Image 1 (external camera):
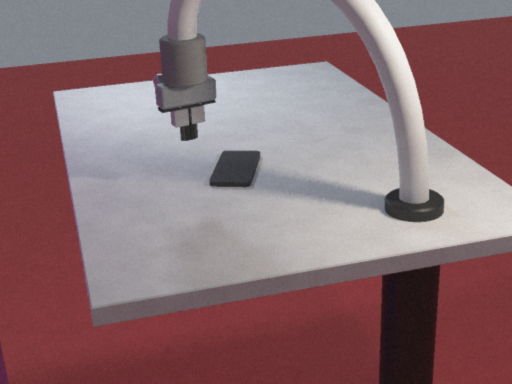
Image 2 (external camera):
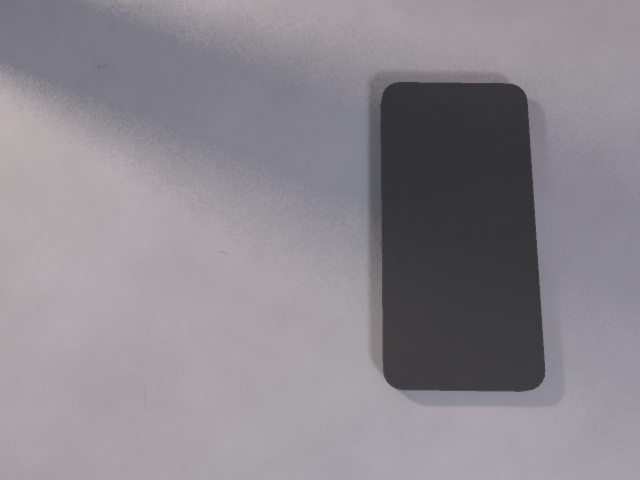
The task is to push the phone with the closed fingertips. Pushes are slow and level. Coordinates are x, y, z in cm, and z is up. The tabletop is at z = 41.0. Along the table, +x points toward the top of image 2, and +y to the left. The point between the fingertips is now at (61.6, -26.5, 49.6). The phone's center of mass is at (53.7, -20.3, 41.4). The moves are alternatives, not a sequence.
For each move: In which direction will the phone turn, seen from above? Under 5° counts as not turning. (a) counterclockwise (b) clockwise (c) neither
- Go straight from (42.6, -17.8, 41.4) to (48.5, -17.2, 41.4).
b
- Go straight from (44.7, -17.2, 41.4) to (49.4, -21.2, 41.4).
a
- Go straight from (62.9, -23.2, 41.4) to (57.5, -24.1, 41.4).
b
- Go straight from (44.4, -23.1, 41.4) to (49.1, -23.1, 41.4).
a
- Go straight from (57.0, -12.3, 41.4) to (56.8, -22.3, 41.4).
b
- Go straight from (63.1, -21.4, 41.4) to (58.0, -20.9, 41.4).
c
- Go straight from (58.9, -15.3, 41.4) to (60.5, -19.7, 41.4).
b
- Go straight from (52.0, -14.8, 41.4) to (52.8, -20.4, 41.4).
a
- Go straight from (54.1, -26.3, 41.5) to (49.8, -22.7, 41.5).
b
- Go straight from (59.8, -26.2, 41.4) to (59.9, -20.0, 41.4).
a
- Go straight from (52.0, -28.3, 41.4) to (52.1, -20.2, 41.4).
b
